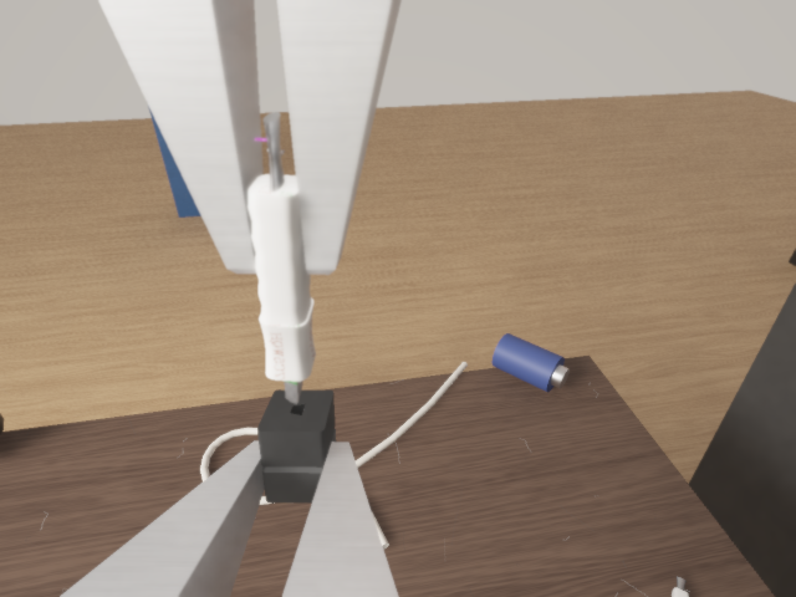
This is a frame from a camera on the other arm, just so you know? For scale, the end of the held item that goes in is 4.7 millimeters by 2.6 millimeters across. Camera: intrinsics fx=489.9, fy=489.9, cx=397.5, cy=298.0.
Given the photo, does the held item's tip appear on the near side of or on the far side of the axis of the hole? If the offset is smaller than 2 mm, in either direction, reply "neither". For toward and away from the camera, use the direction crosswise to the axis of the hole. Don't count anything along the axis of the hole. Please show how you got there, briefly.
Tip at x=294, y=399, hole at x=297, y=409
Gap along the axis ≈ 18.6 mm
Pushed straight in, it lands at x=300, y=473
Its miss has a component of 63.4 px to the near side
Scale that way ≈ 2.57 px/mm
Offset = 63.4 / 2.57 = 24.7 mm
Final answer: near side
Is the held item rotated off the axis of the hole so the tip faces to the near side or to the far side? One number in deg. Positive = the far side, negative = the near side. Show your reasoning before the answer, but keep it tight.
If it were straight, the held item would be seen about 58° from end-on
It's seen about 45° from end-on
Its tail end leans 58 - 45 = 13° to the near side, so its tip points to the far side
Final answer: 13
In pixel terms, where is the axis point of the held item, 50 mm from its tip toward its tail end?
x=274, y=152
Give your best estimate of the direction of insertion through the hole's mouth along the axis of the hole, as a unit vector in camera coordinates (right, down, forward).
[0.00, 0.93, 0.36]
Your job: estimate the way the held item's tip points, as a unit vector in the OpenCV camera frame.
[-0.06, 0.83, 0.56]
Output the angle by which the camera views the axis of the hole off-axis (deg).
57 degrees
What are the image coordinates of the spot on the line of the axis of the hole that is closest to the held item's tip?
x=292, y=345
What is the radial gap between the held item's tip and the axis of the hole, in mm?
24.6 mm
